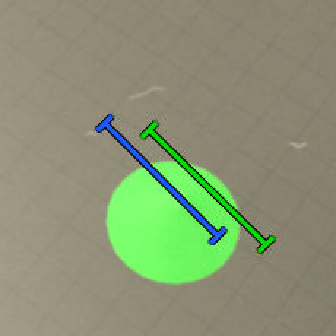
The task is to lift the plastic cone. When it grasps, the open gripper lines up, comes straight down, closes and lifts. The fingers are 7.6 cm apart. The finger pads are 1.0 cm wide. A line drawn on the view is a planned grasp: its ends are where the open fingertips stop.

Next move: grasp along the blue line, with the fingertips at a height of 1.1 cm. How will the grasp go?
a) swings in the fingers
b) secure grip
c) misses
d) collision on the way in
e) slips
e
